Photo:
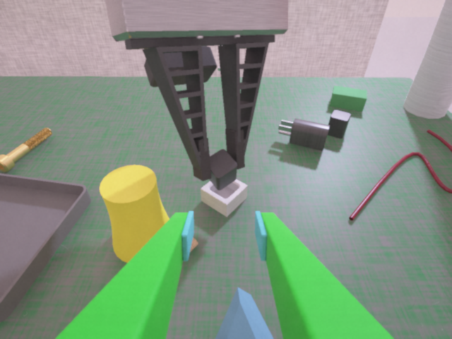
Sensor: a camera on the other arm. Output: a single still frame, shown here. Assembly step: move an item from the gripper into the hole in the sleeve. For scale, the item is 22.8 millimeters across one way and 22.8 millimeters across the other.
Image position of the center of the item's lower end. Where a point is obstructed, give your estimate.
x=221, y=176
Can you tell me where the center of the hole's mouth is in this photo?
x=224, y=186
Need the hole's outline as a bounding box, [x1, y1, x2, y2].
[208, 175, 240, 198]
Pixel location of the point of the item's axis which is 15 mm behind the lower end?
x=221, y=169
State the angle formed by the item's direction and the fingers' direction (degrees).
41
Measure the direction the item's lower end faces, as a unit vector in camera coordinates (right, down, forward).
[0.02, 0.47, 0.88]
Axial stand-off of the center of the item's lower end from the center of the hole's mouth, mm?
16.9 mm
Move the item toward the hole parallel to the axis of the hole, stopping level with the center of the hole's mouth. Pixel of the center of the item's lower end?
x=221, y=189
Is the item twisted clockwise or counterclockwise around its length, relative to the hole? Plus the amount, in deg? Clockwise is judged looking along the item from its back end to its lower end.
15° clockwise
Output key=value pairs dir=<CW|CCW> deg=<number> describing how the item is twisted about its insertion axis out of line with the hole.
dir=CW deg=15
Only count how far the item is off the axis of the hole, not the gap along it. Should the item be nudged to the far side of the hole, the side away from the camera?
Yes
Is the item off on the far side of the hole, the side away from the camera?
No
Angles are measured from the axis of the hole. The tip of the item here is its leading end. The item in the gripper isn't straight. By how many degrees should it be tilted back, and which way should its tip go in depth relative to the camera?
22°, tip toward the camera
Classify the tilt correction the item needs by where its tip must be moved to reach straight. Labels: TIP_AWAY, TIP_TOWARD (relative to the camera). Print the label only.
TIP_TOWARD
